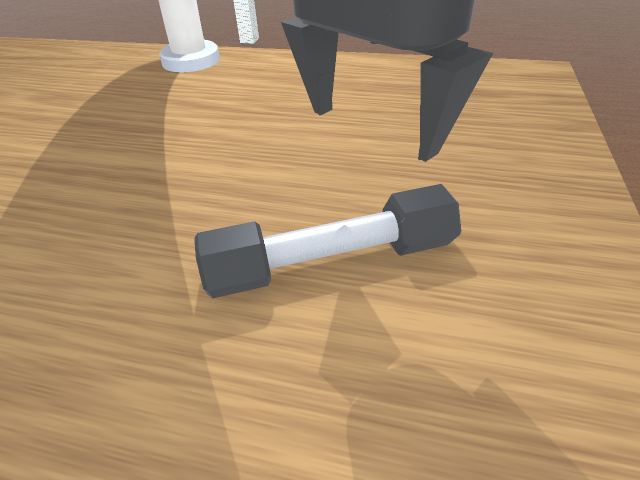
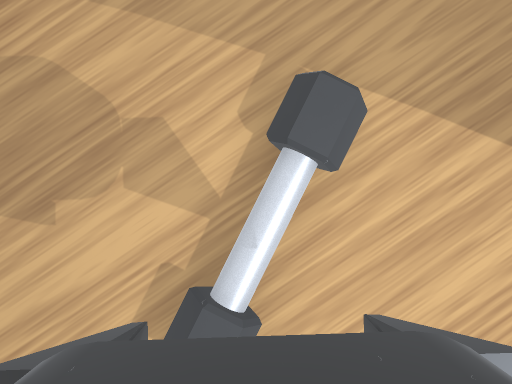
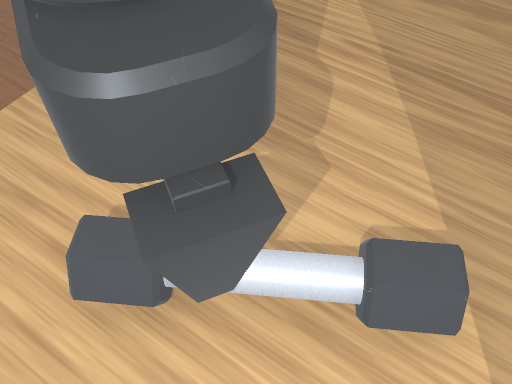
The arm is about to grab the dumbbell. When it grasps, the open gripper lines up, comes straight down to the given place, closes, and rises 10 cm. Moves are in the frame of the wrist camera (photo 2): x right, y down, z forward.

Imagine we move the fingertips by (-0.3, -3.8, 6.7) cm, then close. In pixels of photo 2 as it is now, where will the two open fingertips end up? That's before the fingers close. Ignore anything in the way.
(177, 225) and (323, 221)

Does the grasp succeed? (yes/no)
no

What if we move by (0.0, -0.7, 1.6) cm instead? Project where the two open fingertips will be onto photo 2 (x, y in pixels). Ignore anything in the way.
(158, 306) and (353, 300)

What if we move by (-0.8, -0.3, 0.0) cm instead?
(127, 328) and (343, 321)

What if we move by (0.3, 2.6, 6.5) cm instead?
(187, 335) and (335, 331)

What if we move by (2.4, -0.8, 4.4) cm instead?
(220, 286) and (384, 281)
